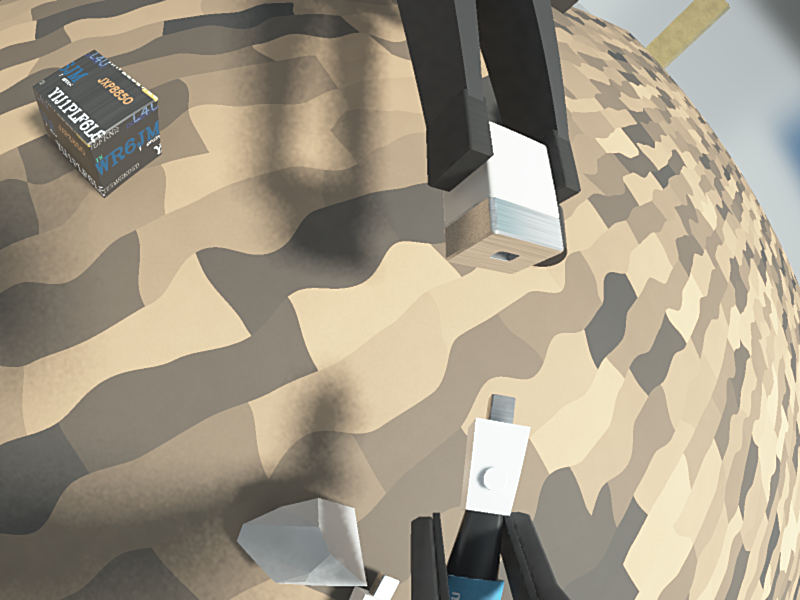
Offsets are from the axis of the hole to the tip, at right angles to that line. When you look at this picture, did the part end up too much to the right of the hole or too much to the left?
left
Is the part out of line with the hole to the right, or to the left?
left
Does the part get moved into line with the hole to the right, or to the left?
right
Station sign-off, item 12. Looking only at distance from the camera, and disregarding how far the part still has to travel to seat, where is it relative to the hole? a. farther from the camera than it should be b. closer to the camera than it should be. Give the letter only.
a
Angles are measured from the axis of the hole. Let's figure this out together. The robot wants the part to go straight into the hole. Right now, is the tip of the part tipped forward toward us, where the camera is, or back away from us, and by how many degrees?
Back away from us, 19 degrees.
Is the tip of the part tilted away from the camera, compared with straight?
Yes
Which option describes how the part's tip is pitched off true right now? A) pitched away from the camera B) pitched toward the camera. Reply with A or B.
A
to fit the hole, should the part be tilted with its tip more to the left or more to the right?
left
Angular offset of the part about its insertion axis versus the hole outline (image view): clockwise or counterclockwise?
counterclockwise
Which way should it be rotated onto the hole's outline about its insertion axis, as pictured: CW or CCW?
CW
